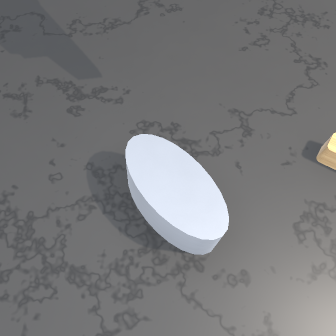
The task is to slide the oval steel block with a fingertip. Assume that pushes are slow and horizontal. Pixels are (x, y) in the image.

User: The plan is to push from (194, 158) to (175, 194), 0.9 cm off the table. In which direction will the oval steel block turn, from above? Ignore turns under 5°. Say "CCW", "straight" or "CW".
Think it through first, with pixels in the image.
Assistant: In the image, it goes mostly down.
The center of mass is at (172, 194). Projected to the push's height, it's at (171, 199).
The push's line passes through the center of mass.
Pushing down, through the center of mass, slides it with almost no turn.
Answer: straight
